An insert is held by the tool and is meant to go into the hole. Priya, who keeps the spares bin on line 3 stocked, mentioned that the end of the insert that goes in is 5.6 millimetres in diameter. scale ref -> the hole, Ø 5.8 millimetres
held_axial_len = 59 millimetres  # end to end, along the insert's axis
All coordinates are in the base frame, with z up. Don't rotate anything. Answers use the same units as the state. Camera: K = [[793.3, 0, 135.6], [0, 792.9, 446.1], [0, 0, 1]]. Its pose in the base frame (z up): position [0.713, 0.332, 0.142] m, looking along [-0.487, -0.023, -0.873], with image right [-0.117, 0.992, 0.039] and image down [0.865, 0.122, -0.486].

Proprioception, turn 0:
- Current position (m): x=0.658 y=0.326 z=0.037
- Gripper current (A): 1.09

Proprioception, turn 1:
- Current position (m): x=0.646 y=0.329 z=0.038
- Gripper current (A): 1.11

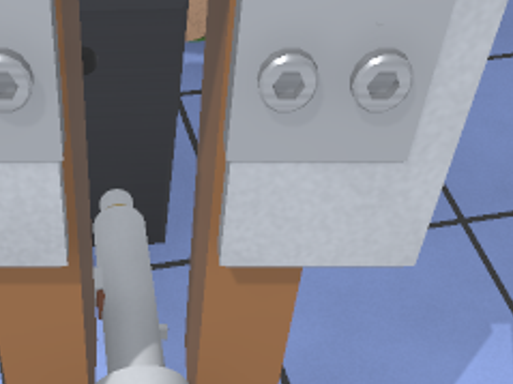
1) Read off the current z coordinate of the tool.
0.038 m

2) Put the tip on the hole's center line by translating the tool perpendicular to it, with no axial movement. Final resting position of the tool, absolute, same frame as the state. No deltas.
x=0.647 y=0.325 z=0.045

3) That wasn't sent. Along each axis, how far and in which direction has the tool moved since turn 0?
x=-0.012 y=0.003 z=0.001
